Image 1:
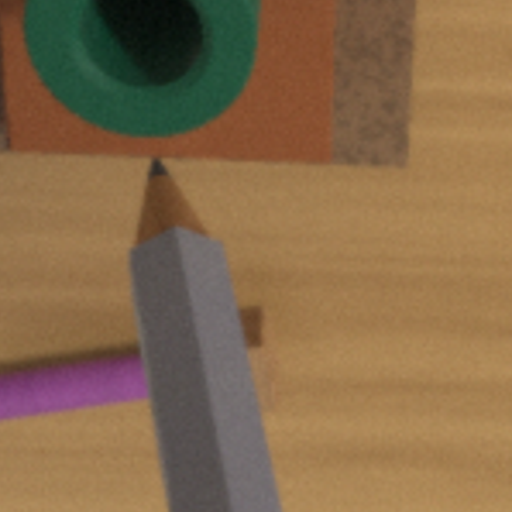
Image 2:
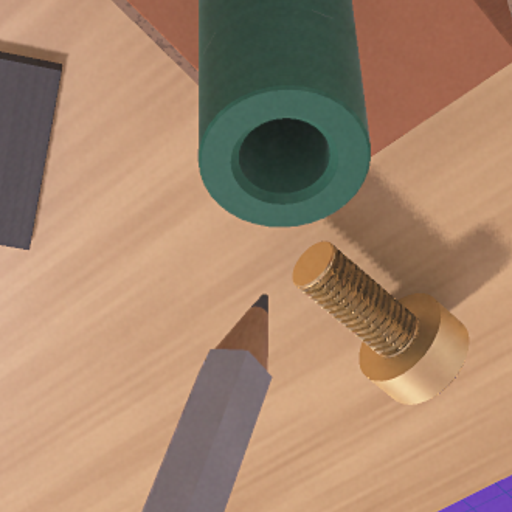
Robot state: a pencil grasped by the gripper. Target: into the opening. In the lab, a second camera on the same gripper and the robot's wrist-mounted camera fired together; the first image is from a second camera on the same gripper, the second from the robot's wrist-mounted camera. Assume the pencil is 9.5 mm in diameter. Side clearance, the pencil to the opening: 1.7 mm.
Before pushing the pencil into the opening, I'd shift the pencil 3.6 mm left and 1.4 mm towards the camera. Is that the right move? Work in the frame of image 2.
Not yet. That move goes the wrong way. Tilt the pencil's tail end 15.6° right and 2.4° away from the camera, pivoting on its leading end. Shift the pencil 3.6 mm right and 1.4 mm towards the camera. Then guide it straight in.
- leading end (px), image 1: (156, 161)
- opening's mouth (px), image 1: (140, 37)
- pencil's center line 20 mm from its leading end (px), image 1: (183, 303)
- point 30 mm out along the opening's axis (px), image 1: (112, 168)
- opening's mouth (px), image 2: (284, 161)
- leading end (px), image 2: (265, 296)
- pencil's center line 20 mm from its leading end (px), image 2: (224, 402)
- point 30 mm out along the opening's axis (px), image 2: (293, 306)
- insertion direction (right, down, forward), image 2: [0.00, -0.76, 0.65]
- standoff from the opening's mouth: 26.3 mm
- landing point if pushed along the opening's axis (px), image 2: (259, 171)
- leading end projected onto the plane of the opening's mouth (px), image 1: (176, 47)
